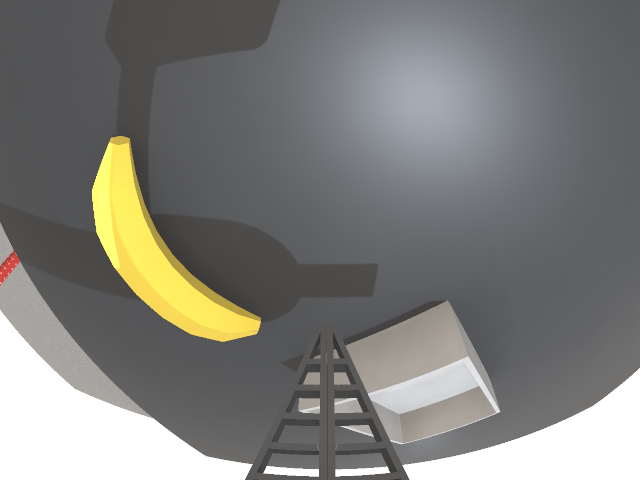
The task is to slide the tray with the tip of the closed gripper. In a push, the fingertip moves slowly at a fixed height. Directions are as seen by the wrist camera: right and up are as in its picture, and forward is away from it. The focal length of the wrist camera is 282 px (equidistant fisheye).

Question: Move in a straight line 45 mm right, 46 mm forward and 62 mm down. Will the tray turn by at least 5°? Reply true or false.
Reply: false

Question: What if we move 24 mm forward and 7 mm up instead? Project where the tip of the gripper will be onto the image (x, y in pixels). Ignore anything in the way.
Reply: [325, 303]

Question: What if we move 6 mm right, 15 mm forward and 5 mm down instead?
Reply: [336, 329]
